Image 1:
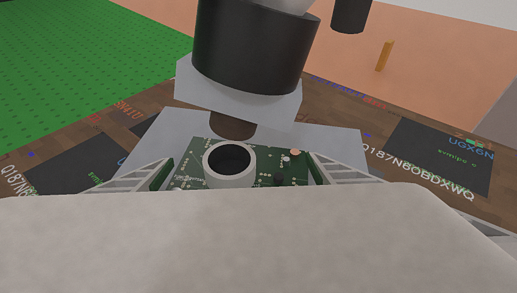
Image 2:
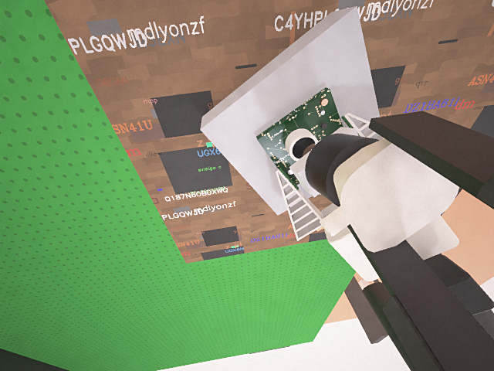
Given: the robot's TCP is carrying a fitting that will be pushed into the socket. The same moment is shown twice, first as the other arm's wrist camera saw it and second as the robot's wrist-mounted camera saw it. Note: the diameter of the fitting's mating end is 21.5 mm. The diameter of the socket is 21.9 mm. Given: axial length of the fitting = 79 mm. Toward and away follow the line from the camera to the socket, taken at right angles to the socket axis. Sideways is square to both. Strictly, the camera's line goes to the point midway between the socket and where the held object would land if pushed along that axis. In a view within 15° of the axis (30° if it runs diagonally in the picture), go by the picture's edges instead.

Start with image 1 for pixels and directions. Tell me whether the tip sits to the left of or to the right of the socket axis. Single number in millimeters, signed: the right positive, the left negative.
2
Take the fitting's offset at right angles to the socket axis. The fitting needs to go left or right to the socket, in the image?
Left
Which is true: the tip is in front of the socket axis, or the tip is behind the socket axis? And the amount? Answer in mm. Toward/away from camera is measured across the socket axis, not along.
1 mm behind
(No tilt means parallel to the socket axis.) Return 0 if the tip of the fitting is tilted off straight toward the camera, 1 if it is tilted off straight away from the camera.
0
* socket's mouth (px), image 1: [229, 158]
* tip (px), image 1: [232, 128]
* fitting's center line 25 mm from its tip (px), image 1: [244, 76]
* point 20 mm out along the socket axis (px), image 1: [227, 128]
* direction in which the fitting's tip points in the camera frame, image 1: [-0.25, 0.80, 0.55]
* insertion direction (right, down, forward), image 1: [-0.02, 0.72, 0.69]
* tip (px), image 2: [313, 156]
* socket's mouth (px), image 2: [303, 148]
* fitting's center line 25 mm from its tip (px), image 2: [331, 164]
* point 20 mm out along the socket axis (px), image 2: [312, 159]
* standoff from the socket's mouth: 19 mm
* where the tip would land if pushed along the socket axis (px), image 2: [305, 146]
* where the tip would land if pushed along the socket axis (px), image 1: [233, 157]
